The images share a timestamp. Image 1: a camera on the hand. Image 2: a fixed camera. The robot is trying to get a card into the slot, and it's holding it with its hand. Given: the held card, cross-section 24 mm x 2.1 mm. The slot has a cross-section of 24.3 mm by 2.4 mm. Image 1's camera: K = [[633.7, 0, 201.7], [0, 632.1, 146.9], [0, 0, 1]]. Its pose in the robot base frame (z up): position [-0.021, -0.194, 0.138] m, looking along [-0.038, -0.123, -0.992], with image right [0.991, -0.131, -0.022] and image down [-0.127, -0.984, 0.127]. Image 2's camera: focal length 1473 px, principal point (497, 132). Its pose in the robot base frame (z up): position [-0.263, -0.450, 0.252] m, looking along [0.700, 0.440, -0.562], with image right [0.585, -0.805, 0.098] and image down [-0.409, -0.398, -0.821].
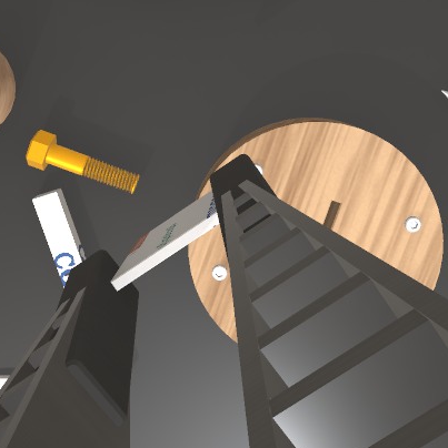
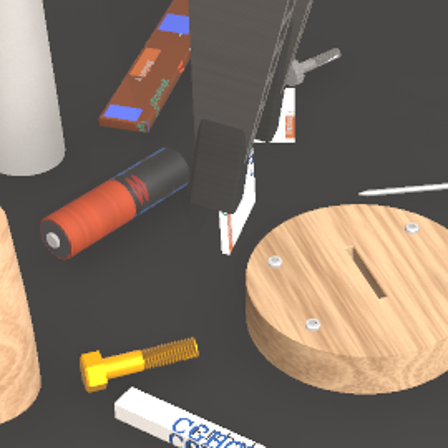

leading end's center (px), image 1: (184, 213)
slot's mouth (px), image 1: (321, 243)
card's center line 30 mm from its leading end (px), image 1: (169, 247)
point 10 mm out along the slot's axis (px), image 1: (327, 254)
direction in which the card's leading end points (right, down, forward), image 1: [0.07, -0.10, 0.99]
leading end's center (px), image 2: (239, 226)
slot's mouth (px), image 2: (365, 271)
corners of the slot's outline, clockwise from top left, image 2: (345, 247), (353, 246), (386, 295), (379, 297)
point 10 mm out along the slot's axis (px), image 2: (367, 244)
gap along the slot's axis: 25.7 mm
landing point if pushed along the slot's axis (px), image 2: (239, 298)
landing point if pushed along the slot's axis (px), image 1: (189, 191)
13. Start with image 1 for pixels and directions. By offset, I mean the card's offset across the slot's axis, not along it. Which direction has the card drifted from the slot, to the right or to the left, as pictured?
It has drifted to the left.
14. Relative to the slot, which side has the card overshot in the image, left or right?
Left
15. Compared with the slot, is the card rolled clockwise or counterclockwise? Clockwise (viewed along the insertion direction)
clockwise
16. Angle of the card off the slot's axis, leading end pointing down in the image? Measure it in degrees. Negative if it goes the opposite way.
+1.4
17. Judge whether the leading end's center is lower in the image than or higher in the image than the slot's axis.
higher
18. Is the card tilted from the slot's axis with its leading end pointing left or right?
right
